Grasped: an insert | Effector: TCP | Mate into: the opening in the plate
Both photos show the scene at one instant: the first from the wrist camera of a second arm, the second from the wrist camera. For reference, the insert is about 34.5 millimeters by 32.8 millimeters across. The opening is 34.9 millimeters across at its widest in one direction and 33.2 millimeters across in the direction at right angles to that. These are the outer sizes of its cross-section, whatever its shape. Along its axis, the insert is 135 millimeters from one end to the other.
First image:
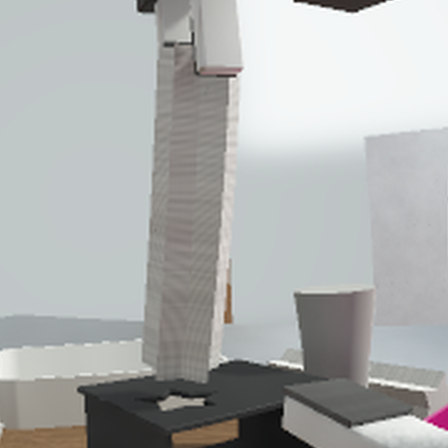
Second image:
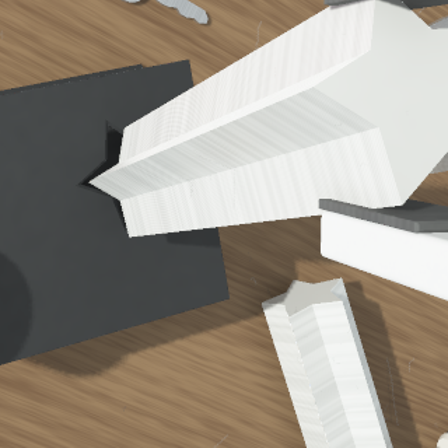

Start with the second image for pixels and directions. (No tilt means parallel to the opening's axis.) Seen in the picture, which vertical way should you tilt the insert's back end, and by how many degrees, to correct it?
Down, 11°
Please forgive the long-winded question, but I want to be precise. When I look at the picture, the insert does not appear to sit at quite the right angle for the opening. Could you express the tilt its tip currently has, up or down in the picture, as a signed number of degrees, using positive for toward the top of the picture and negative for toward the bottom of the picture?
-11°
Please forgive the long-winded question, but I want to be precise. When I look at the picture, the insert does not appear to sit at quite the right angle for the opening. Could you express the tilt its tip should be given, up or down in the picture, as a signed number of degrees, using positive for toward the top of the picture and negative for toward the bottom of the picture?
+11°
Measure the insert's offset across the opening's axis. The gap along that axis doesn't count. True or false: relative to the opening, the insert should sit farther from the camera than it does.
True
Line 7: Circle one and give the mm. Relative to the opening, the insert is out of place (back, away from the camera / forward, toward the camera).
Forward, toward the camera, 0.9 mm
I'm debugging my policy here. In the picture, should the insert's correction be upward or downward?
Upward
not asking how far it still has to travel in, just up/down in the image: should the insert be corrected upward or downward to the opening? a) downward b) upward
b
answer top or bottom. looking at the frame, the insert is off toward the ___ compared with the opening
bottom
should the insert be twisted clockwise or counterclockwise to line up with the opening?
counterclockwise
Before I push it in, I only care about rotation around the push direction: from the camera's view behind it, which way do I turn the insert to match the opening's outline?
Counterclockwise
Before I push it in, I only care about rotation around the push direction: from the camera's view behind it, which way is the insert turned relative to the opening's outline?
Clockwise
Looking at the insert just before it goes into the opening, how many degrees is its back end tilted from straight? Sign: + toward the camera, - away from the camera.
+6°
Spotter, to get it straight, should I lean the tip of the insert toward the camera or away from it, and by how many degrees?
Toward the camera, 6°
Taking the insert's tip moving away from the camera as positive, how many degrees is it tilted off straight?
6°
